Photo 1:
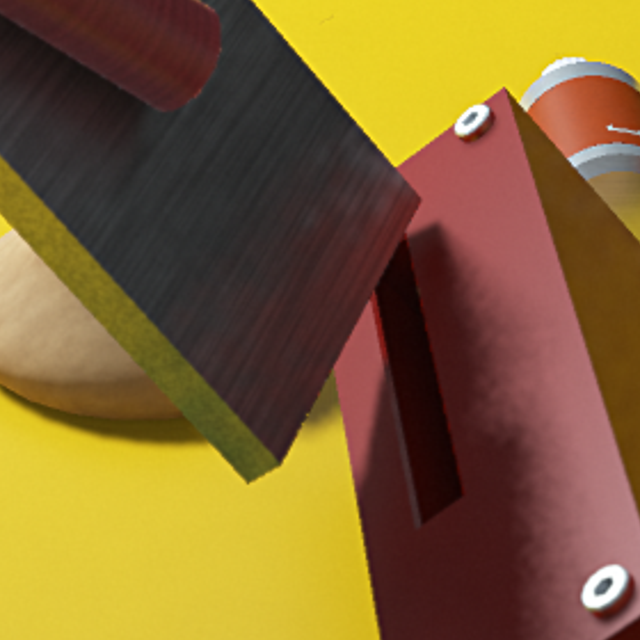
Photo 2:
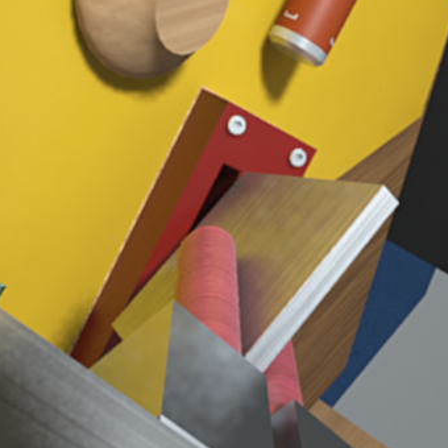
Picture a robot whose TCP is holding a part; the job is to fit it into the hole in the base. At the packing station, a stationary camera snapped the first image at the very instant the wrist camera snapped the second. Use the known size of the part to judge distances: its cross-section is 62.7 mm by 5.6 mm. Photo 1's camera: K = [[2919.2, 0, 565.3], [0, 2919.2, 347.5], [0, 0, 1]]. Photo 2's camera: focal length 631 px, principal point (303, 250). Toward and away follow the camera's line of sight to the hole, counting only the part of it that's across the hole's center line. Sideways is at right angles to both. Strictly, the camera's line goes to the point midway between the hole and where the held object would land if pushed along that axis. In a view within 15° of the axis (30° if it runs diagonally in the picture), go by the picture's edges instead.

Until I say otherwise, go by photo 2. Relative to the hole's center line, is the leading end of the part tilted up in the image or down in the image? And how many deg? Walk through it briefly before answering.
Leading end at (186, 251)
50 mm back along its center line: (245, 281)
If it were straight, that would be at (230, 320)
The difference has a component of 34.3 px up in the image
At about 3.71 px/mm, that's 34.3 / 3.71 = 9.2 mm
Its back end leans asin(9.2 / 50) = 11° that way, so its leading end points down in the image
So: down, 11°

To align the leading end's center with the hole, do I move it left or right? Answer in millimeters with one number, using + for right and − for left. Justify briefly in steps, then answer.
Leading end at (186, 251), hole at (188, 254)
Gap along the axis ≈ 8.6 mm
Pushed straight in, it lands at (180, 242)
Its miss has a component of 6.5 px left
Scale that way ≈ 3.07 px/mm
Offset = 6.5 / 3.07 = 2.1 mm
So: 2.1

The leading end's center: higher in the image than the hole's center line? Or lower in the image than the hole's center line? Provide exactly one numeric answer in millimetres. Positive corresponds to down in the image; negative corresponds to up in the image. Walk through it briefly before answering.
Leading end at (186, 251), hole at (188, 254)
Gap along the axis ≈ 8.6 mm
Pushed straight in, it lands at (180, 242)
Its miss has a component of 12.6 px up in the image
Scale that way ≈ 2.87 px/mm
Offset = 12.6 / 2.87 = 4.4 mm
So: -4.4

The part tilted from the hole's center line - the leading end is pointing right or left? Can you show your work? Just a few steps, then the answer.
Leading end at (186, 251)
50 mm back along its center line: (245, 281)
If it were straight, that would be at (230, 320)
The difference has a component of 18.5 px right
At about 4.01 px/mm, that's 18.5 / 4.01 = 4.6 mm
Its back end leans asin(4.6 / 50) = 5° that way, so its leading end points left
So: left

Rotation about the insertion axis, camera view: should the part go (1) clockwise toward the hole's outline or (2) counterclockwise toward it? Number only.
2

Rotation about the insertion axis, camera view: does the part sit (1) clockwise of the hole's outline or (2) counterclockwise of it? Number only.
1

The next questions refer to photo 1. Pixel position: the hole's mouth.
(410, 369)

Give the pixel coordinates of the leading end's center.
(341, 333)

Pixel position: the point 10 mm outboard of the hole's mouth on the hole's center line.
(361, 318)

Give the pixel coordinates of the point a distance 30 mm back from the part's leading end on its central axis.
(185, 156)

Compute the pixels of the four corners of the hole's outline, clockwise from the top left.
(366, 261), (403, 234), (461, 494), (418, 524)

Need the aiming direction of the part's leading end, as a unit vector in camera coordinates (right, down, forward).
[0.62, 0.72, 0.31]

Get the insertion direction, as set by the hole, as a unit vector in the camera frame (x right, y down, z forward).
[0.59, 0.64, 0.50]

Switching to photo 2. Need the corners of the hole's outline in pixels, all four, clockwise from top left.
(223, 164), (240, 172), (154, 339), (137, 333)

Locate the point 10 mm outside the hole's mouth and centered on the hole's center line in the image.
(195, 265)

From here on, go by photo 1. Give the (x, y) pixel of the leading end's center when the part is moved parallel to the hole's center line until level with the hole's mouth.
(383, 376)
